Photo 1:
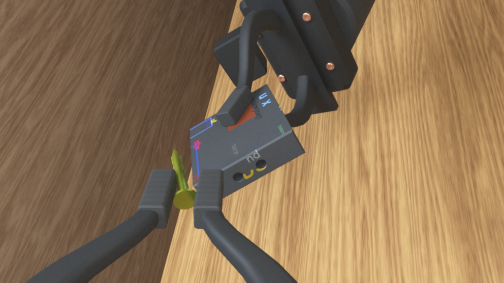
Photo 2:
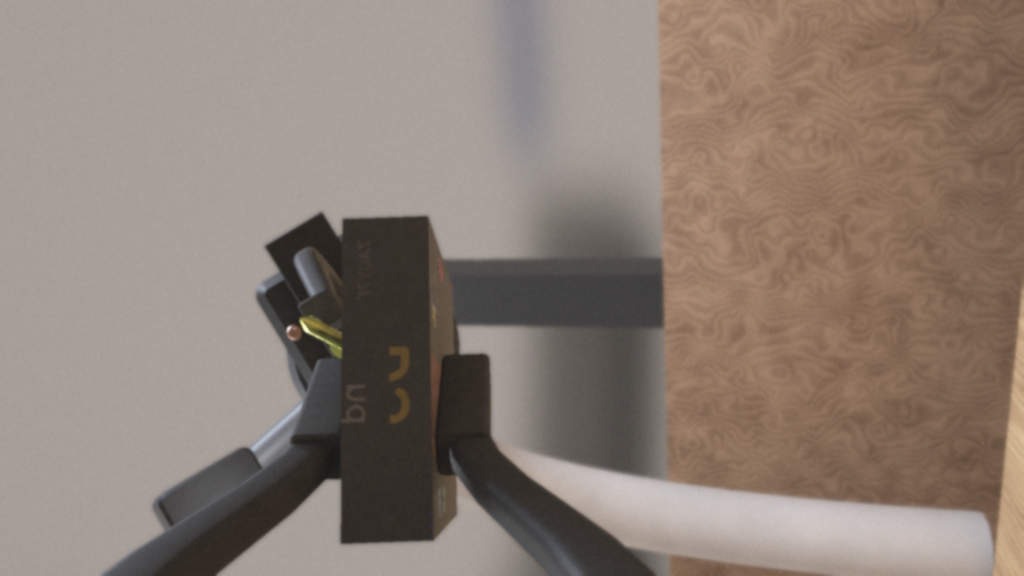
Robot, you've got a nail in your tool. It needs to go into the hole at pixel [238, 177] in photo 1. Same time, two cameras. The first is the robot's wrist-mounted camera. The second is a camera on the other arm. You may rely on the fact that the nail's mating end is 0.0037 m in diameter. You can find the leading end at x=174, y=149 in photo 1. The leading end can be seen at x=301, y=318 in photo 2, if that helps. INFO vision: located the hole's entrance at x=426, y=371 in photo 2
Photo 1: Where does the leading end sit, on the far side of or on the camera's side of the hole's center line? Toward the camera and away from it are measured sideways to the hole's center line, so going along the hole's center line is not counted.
Camera's side
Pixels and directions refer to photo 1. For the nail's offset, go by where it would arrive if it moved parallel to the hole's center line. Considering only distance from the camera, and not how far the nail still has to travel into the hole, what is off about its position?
It is too close to the camera
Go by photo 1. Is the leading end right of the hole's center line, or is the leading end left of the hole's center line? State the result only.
Left
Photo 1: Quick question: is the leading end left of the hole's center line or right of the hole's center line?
Left
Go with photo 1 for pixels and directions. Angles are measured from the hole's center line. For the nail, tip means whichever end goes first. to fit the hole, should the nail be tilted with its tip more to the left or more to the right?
right
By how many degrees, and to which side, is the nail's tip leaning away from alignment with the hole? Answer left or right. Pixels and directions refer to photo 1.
6.7 degrees, left
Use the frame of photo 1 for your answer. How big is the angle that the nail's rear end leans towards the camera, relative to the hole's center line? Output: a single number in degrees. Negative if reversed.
-6.1
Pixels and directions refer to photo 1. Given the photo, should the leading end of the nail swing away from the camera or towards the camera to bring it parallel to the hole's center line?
Away
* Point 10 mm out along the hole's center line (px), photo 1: x=241, y=190
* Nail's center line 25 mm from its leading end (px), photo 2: x=339, y=340
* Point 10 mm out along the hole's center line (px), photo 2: x=430, y=375
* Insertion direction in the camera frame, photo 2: [0.00, -0.21, -0.98]
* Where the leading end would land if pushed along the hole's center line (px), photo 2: x=295, y=315
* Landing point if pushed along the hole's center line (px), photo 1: x=174, y=144
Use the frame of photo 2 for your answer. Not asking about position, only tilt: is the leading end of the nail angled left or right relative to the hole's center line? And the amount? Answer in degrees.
Left, 8.5 degrees
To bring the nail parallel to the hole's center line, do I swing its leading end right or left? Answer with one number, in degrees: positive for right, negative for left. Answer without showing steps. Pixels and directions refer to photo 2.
8.5
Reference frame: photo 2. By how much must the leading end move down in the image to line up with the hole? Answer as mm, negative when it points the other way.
12
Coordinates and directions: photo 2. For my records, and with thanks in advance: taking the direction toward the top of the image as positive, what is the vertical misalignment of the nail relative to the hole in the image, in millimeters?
+12 mm
